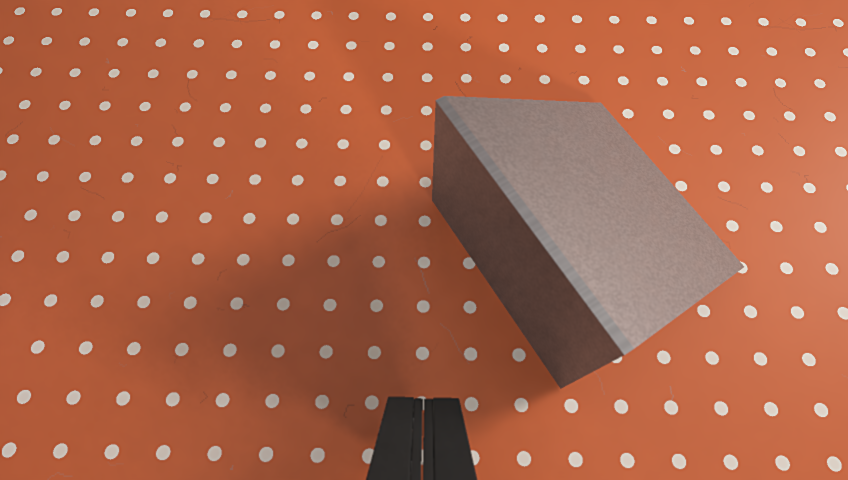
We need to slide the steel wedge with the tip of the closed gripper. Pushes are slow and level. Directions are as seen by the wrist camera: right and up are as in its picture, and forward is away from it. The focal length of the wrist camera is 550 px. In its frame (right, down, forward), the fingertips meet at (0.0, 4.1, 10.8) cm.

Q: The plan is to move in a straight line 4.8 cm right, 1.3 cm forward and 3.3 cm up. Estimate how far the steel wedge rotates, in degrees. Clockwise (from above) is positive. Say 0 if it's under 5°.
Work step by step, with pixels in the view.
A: The push goes from (422, 448) to (637, 278).
In the view, it goes mostly right.
The center of mass is at (570, 226).
The push's line passes below the center of mass.
Pushing right, below the center of mass, turns it counterclockwise.
Answer: -48

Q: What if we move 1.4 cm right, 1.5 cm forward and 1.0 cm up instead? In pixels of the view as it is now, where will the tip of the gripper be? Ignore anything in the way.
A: (486, 378)
